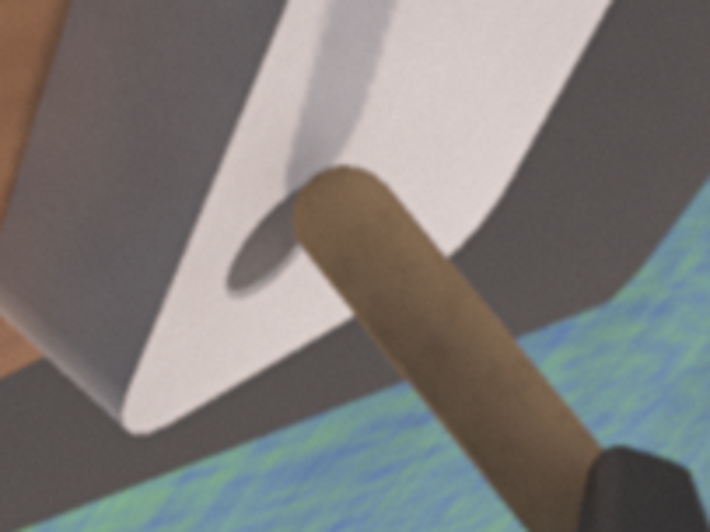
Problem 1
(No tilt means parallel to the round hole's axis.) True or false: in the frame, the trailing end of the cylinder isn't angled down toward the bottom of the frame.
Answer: False

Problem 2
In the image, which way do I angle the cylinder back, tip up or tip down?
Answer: Tip down

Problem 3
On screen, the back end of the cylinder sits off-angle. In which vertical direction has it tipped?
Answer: Down

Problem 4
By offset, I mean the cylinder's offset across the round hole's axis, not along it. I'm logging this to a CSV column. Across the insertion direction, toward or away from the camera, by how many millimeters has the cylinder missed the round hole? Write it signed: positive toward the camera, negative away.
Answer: 2.2

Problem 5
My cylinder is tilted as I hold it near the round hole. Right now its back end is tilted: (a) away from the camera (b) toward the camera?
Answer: b

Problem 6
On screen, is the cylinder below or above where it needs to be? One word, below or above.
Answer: above
